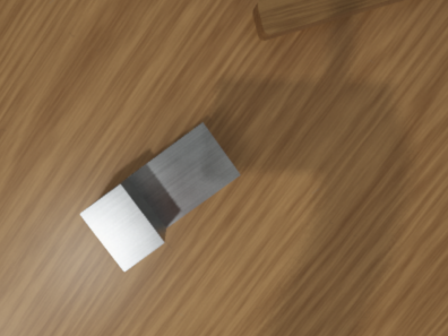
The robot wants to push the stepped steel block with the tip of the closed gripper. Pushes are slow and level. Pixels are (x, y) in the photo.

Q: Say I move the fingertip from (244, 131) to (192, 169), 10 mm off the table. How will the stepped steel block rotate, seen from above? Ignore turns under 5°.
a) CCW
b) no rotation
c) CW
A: b

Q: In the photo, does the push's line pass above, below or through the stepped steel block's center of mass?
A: Through it

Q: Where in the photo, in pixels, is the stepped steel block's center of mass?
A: (149, 202)

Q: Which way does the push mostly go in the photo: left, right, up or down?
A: left
